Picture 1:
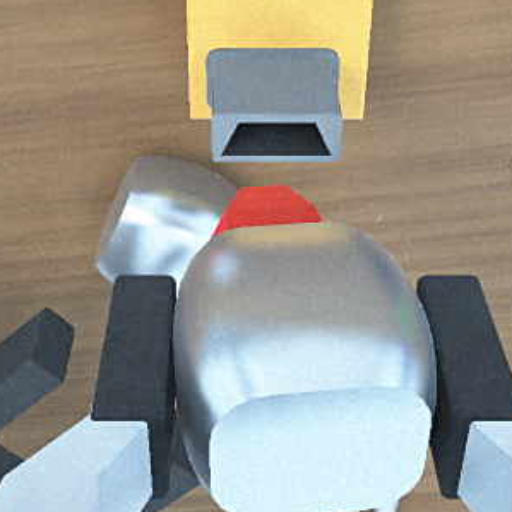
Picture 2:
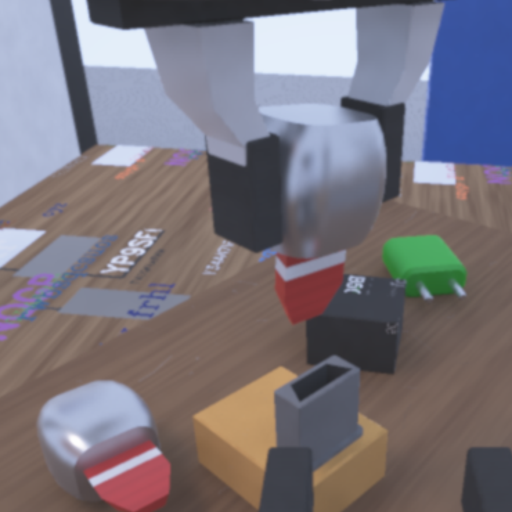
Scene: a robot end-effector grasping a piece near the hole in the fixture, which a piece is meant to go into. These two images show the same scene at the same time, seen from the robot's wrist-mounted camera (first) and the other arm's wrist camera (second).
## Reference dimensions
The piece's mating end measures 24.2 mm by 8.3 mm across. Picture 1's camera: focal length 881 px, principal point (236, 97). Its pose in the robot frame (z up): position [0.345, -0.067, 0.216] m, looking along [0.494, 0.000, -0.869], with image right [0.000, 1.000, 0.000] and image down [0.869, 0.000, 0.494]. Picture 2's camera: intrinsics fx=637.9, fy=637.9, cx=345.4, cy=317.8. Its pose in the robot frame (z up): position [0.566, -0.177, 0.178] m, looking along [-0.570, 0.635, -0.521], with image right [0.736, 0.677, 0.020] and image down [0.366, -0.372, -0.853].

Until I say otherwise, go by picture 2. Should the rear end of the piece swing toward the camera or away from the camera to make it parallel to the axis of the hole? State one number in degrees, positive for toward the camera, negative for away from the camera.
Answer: 4
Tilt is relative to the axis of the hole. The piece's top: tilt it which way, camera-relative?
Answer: Toward the camera.
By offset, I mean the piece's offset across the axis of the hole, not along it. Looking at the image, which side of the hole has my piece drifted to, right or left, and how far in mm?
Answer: Left, 4.5 mm
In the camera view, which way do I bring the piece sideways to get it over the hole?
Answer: To the right
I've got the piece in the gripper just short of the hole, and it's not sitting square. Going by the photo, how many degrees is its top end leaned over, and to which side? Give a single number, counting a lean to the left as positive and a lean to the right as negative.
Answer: -4°
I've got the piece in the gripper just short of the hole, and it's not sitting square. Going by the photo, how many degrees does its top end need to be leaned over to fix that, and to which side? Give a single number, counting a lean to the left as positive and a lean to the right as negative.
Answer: 4°
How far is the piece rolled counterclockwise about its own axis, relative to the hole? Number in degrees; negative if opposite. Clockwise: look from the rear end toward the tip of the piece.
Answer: 0
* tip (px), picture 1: (262, 195)
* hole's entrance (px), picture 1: (276, 139)
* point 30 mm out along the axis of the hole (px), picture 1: (282, 224)
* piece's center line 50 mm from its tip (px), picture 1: (307, 398)
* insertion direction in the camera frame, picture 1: [0.00, -0.49, 0.87]
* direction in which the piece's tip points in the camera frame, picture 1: [-0.10, -0.49, 0.86]
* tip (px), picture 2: (302, 316)
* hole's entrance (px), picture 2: (318, 379)
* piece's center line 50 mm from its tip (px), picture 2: (314, 151)
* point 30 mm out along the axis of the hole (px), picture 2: (317, 299)
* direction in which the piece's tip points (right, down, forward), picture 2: [-0.09, 0.89, 0.45]
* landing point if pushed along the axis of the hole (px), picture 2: (304, 380)
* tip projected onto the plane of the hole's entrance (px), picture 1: (259, 129)
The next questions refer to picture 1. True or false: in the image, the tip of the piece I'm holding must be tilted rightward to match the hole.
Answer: True
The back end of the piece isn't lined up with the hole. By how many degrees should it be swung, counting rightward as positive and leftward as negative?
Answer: -6°
